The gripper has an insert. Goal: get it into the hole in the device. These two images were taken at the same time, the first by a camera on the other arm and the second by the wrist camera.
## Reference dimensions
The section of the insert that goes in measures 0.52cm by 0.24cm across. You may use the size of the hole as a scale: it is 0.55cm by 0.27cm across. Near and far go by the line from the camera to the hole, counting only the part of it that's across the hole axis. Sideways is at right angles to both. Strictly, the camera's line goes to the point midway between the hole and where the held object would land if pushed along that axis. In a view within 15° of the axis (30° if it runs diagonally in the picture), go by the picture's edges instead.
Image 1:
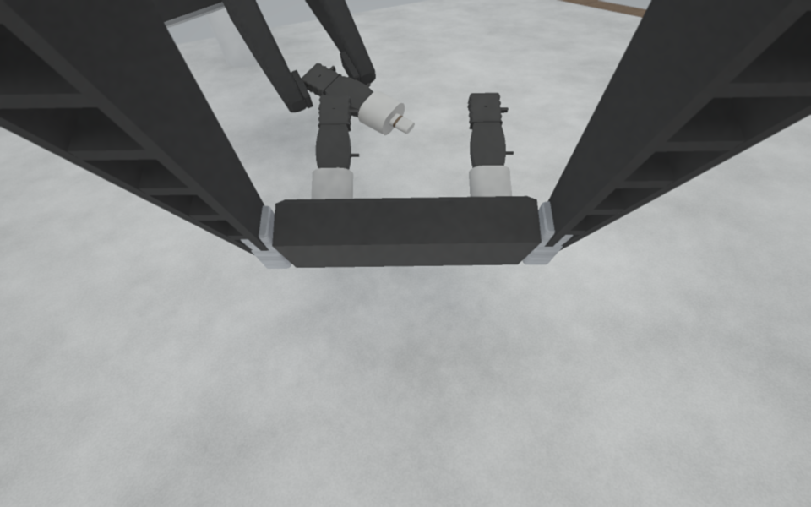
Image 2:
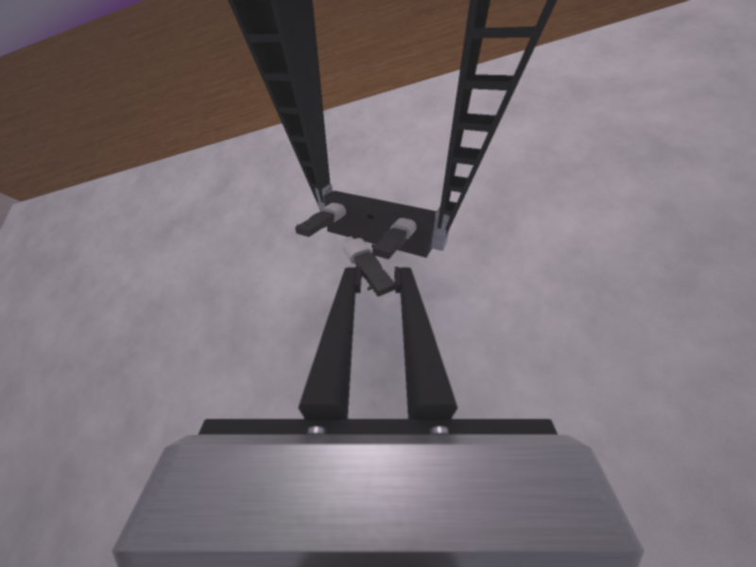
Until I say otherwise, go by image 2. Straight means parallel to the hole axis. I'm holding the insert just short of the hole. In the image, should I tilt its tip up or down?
Down
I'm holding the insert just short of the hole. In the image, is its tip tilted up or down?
Up
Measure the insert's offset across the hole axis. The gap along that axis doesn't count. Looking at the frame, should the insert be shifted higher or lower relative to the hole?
Higher
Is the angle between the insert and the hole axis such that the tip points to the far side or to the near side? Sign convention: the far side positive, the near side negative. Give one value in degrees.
40
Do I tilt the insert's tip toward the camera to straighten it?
Yes.
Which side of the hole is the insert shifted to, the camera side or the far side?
The far side, 2.1 mm.
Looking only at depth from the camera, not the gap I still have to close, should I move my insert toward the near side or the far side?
Toward the near side.
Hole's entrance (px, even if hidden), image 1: (411, 203)
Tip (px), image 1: (410, 128)
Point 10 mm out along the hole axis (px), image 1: (411, 174)
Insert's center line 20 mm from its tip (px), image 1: (365, 104)
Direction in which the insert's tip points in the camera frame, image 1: [0.81, 0.51, -0.27]
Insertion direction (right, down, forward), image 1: [0.01, 0.96, -0.26]
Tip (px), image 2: (348, 239)
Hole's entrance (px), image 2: (370, 217)
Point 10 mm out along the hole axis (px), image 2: (363, 222)
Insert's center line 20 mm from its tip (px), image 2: (362, 258)
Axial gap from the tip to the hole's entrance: 29.1 mm
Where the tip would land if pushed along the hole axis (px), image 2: (370, 220)
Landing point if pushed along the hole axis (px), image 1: (412, 206)
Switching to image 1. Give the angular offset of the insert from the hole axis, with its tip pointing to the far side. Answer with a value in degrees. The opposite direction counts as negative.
-11
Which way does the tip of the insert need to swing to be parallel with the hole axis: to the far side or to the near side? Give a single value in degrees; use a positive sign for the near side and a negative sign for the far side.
-11
